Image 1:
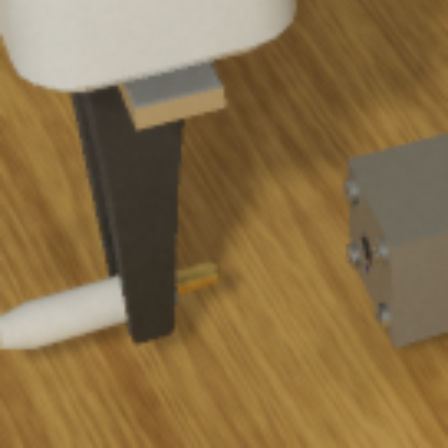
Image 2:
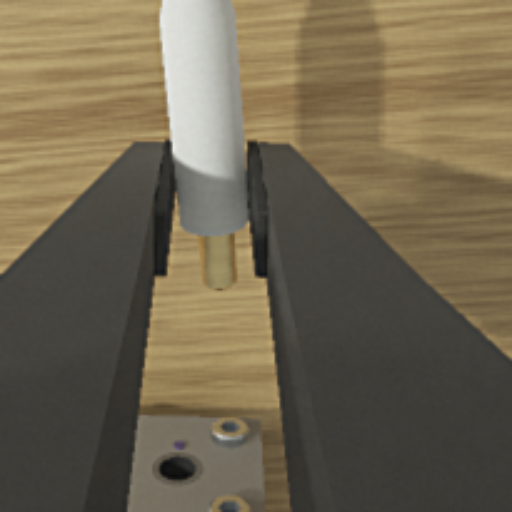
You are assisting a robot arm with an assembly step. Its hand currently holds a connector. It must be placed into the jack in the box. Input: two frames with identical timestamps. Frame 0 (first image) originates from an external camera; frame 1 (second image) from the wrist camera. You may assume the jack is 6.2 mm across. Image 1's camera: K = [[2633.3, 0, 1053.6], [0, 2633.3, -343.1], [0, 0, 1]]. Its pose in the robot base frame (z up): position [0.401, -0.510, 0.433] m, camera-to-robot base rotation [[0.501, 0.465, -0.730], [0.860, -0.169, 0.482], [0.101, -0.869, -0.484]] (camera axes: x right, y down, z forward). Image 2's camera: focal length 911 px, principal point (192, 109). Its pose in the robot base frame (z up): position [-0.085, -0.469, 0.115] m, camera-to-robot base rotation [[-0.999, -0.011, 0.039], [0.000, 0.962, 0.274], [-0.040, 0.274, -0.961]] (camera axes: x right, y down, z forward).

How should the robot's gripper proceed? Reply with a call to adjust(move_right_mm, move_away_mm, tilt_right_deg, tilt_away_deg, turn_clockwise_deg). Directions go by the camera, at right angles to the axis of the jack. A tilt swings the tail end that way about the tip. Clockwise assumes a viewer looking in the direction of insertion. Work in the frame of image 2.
adjust(-6.7, 0.3, 5, 3, 0)
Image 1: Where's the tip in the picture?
(216, 271)
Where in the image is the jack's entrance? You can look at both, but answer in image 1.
(367, 249)
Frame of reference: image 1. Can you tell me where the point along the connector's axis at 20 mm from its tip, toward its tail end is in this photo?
(130, 295)
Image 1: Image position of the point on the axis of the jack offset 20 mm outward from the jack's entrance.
(283, 272)
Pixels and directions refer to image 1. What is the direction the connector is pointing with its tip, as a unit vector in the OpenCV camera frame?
[0.81, -0.16, 0.57]
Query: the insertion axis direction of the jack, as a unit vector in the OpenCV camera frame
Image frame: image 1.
[0.86, -0.17, 0.48]
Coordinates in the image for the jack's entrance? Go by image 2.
(177, 468)
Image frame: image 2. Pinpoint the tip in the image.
(220, 283)
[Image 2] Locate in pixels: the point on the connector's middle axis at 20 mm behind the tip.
(210, 165)
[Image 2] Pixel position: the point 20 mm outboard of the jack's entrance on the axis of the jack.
(177, 361)
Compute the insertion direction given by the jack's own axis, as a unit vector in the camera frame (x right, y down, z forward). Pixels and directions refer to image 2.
[0.00, 0.96, 0.27]
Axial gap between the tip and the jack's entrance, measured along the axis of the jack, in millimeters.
33.9 mm
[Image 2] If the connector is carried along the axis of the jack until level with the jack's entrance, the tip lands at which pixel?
(218, 469)
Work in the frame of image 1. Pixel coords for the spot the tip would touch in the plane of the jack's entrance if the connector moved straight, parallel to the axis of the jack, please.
(358, 231)
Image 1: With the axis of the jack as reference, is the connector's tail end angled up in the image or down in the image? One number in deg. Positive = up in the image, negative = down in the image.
-1
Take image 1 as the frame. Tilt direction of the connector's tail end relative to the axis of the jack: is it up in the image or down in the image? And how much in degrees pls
1 deg down
